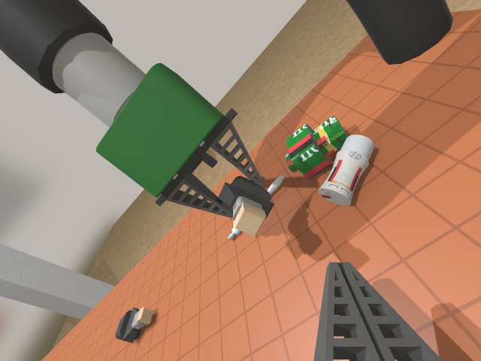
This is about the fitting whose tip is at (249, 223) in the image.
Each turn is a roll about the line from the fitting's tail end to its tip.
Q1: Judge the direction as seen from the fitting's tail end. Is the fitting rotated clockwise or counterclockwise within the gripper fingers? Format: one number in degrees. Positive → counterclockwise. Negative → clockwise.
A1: -16
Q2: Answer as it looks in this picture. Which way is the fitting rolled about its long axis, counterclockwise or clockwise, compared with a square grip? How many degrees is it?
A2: 16 deg counterclockwise
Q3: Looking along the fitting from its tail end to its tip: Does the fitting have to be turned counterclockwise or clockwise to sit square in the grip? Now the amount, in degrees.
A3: 16 deg counterclockwise
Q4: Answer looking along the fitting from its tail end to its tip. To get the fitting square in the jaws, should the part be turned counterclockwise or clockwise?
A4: counterclockwise
